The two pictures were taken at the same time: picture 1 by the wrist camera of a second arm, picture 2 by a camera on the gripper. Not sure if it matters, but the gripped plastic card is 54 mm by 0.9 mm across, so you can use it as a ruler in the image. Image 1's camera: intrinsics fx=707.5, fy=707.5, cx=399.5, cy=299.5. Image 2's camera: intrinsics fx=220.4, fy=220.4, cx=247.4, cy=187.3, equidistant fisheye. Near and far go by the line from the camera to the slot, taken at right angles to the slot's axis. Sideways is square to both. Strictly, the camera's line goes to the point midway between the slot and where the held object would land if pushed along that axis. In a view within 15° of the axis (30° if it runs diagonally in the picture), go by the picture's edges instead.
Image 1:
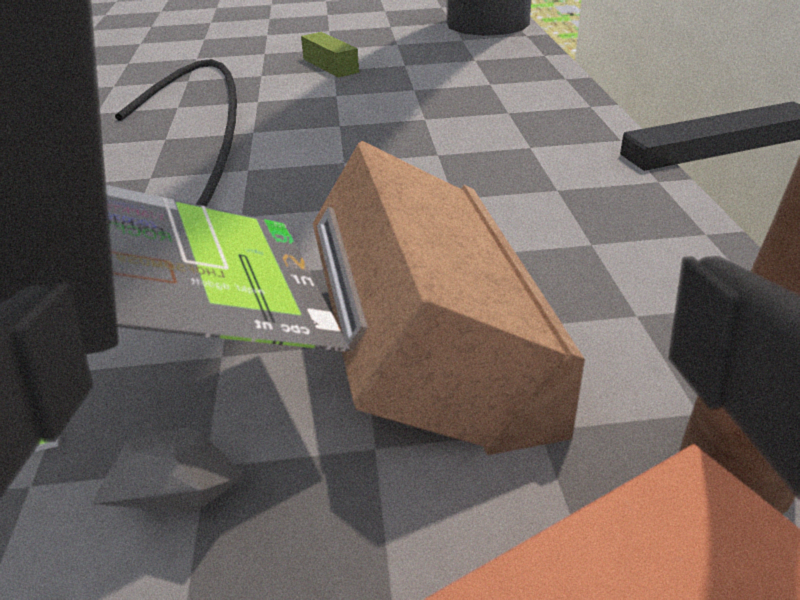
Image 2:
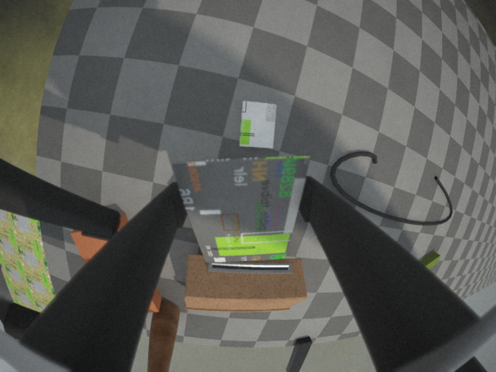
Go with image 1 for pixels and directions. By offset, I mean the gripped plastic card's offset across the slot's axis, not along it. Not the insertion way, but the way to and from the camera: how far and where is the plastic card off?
4 mm too close to the camera
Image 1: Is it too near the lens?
Yes
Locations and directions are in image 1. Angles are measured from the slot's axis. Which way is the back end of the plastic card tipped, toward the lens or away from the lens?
Toward the lens
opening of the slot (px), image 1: (336, 269)
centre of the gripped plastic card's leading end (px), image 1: (314, 281)
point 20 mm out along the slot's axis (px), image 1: (268, 243)
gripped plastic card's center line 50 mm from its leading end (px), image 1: (117, 248)
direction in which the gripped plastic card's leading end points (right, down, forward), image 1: [0.80, 0.13, 0.59]
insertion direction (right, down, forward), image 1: [0.83, 0.32, 0.45]
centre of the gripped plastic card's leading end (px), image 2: (245, 260)
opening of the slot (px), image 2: (251, 267)
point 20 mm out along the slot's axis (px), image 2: (259, 256)
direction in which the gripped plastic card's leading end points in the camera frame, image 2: [0.01, 0.70, 0.71]
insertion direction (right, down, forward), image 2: [-0.21, 0.64, 0.74]
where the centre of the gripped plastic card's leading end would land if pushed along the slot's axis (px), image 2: (243, 263)
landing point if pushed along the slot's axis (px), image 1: (334, 289)
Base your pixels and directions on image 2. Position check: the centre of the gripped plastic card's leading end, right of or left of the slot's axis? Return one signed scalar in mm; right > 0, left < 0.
-6
